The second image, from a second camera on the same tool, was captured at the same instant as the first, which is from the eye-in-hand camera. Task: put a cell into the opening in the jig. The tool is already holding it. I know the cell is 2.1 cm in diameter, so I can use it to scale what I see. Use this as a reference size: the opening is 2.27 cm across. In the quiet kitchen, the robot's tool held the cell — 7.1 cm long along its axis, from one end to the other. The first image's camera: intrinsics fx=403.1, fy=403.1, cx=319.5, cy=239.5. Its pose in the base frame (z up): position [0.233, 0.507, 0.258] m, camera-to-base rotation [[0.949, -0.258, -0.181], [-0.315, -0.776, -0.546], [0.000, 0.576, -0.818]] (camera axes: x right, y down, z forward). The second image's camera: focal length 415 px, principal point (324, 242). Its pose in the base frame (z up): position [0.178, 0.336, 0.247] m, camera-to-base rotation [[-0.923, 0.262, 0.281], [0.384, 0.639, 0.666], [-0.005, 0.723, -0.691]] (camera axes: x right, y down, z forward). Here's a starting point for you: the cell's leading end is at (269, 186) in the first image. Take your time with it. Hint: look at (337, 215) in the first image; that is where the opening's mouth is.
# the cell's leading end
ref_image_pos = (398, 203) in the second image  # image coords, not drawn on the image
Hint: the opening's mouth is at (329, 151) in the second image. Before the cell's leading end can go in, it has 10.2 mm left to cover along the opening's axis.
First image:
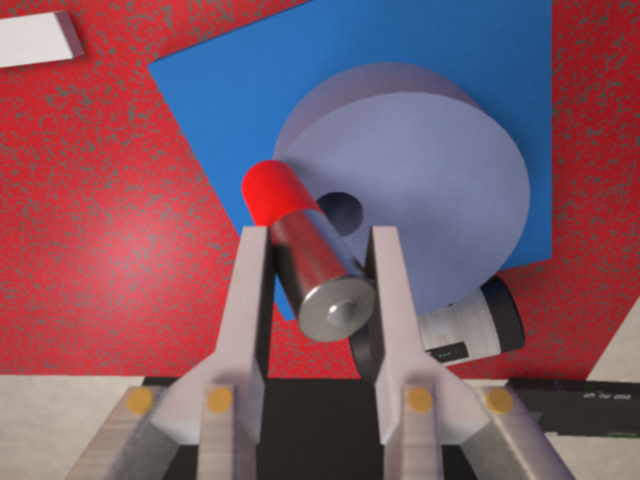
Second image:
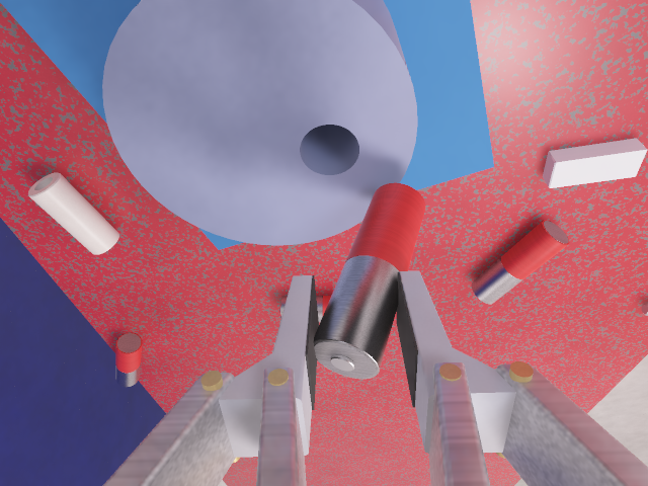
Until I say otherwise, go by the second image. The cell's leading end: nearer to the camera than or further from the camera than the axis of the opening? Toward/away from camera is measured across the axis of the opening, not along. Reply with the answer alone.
further

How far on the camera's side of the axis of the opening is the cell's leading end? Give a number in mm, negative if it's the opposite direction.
-21
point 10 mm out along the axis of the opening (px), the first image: (337, 228)
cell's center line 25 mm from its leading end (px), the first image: (288, 218)
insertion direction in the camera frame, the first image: [0.00, -0.58, 0.82]
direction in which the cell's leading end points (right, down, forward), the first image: [-0.34, -0.53, 0.78]
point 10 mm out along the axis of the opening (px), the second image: (329, 166)
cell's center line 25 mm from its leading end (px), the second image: (382, 249)
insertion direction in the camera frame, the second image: [0.00, -0.72, 0.69]
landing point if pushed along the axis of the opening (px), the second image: (395, 187)
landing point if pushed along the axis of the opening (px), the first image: (272, 173)

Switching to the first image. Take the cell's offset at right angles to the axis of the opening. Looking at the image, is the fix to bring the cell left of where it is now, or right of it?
The fix is to bring it right.

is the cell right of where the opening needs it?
no
